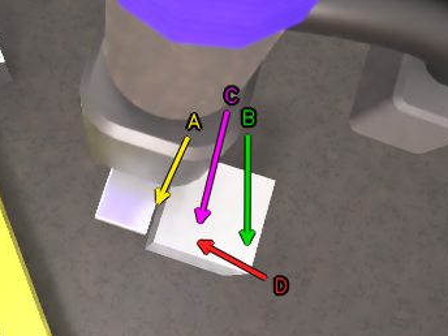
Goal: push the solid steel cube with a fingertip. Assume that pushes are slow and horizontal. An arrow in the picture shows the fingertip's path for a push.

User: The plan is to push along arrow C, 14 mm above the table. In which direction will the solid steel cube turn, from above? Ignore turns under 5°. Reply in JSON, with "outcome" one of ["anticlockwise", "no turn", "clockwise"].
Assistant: {"outcome": "no turn"}
